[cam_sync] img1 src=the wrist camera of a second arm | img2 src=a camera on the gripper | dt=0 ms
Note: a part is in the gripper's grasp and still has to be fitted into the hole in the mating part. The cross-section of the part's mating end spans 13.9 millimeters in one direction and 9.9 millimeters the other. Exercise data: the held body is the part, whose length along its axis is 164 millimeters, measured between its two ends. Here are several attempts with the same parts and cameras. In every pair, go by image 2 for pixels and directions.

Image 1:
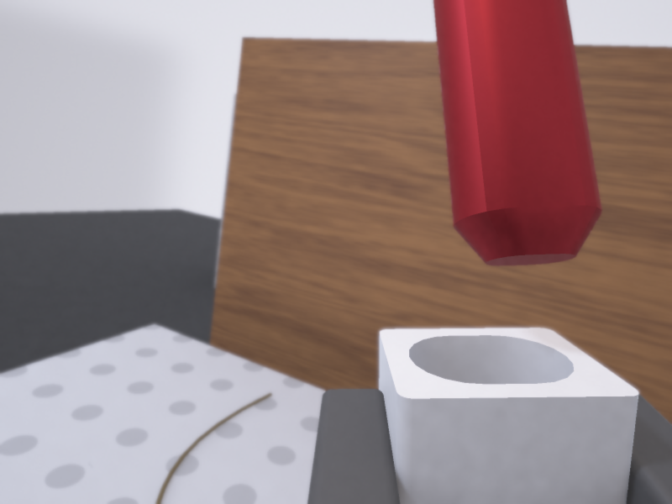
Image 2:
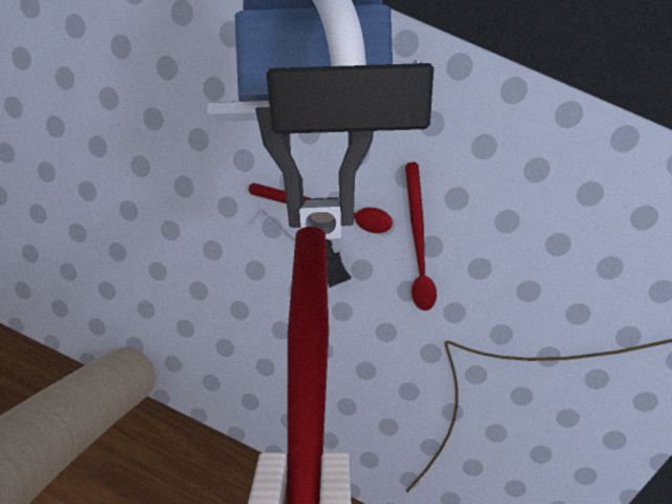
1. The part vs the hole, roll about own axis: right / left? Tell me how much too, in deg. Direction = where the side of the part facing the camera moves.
2° right

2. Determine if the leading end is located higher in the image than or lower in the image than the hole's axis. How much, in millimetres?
2 mm lower

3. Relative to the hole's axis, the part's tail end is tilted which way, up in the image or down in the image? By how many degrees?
22° down

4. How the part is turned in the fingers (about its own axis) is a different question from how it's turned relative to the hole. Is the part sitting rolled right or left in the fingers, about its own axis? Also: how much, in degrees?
1° right

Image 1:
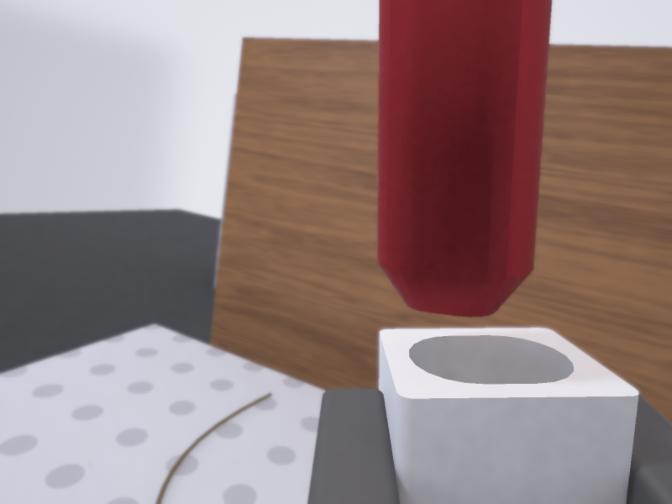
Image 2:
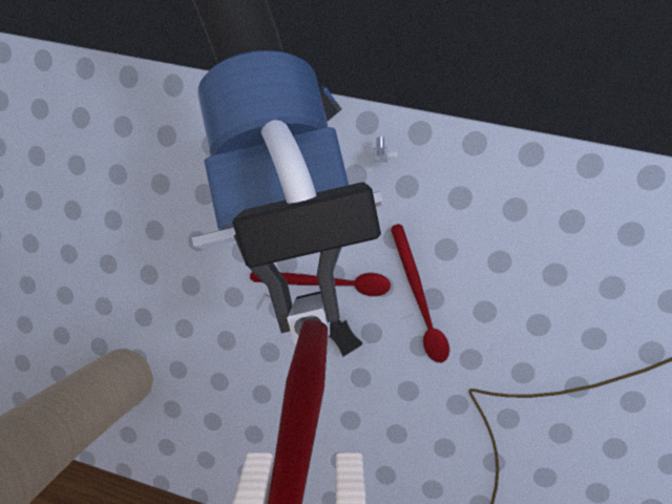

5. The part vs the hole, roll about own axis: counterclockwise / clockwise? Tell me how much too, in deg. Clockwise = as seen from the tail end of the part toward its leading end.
25° clockwise

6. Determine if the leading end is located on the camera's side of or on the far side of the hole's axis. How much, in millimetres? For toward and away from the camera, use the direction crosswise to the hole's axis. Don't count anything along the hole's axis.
2 mm to the camera's side

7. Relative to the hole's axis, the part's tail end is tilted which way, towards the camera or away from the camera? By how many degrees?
0°

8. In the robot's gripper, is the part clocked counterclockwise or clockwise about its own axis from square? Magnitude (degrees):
11° clockwise

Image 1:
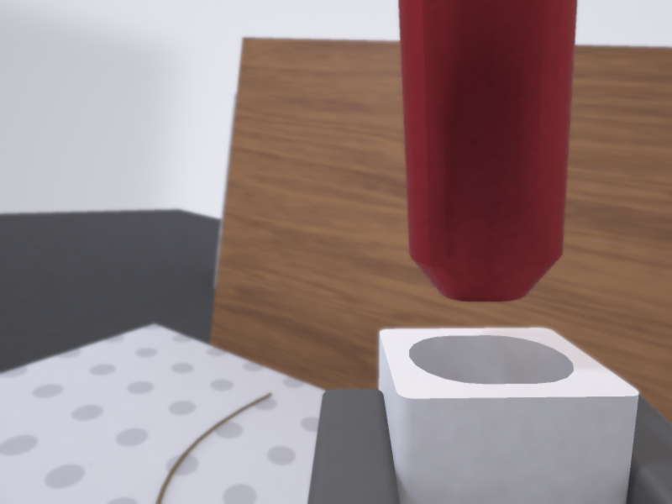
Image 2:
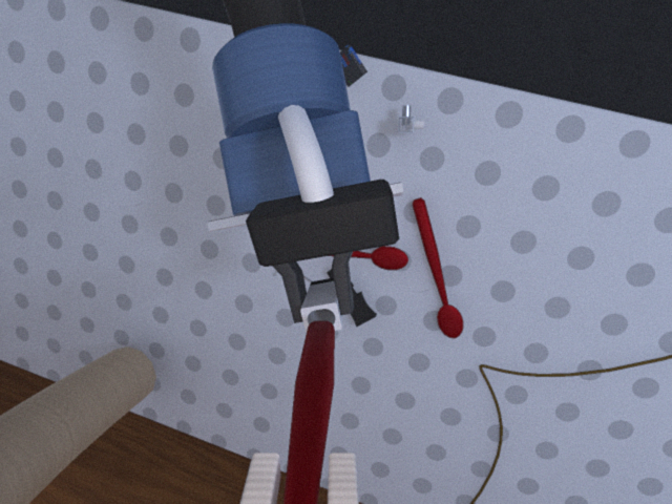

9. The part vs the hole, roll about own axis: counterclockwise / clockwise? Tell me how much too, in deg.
12° clockwise

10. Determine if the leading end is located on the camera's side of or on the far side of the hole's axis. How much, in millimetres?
2 mm to the far side

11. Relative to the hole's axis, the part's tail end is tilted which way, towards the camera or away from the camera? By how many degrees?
8° towards

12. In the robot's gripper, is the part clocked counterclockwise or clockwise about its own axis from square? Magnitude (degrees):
0°

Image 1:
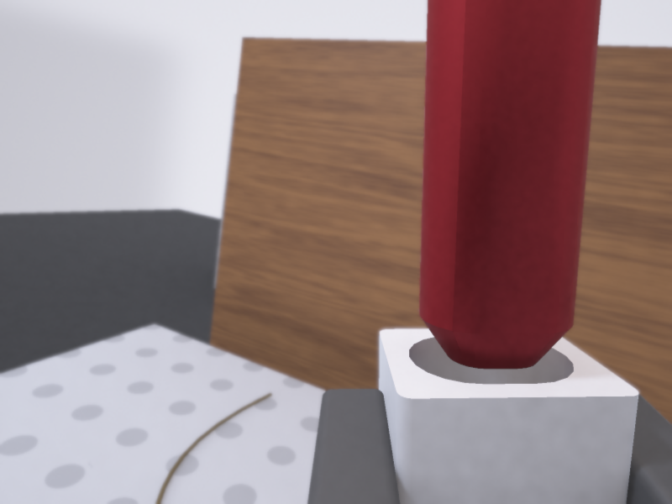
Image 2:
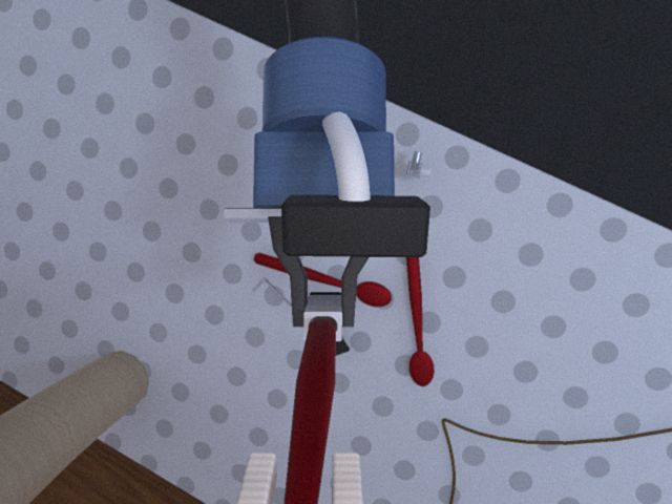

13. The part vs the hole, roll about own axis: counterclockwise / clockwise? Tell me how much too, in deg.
0°

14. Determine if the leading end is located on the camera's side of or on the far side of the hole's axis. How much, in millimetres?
0 mm

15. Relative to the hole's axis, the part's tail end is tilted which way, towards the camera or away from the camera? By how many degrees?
0°

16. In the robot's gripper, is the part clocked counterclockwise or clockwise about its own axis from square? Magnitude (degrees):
0°

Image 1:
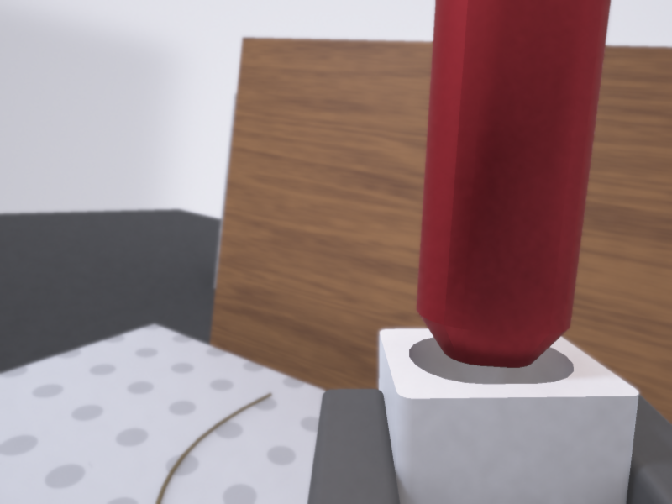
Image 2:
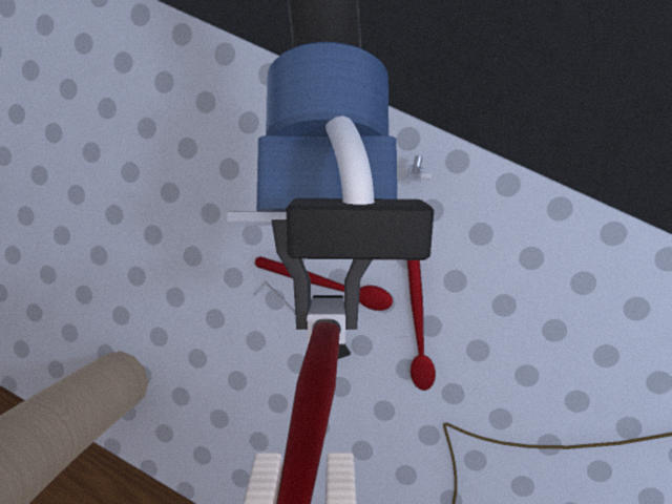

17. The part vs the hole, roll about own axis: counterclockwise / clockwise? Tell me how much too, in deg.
5° clockwise

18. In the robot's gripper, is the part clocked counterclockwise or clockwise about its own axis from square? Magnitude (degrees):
5° clockwise

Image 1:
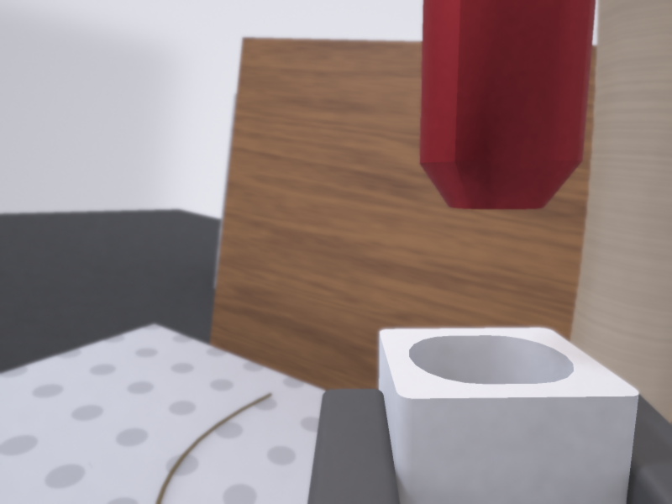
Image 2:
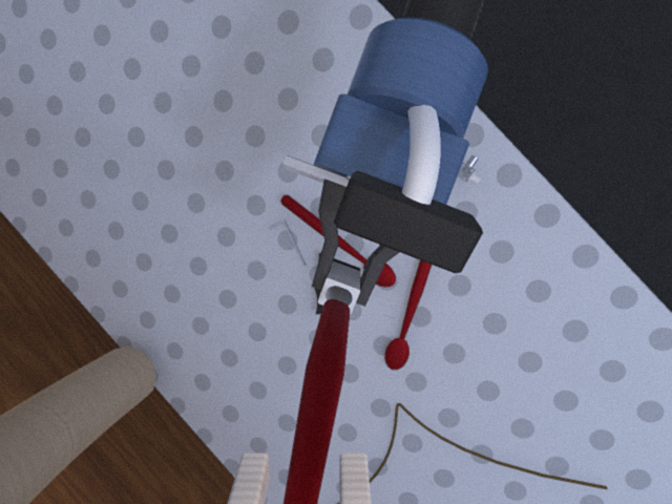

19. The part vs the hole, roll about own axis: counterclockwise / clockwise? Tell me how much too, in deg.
0°

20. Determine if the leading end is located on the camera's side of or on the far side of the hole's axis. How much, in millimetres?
0 mm

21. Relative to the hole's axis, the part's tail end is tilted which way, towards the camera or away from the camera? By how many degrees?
0°

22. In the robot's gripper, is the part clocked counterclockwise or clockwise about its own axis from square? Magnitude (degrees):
20° clockwise
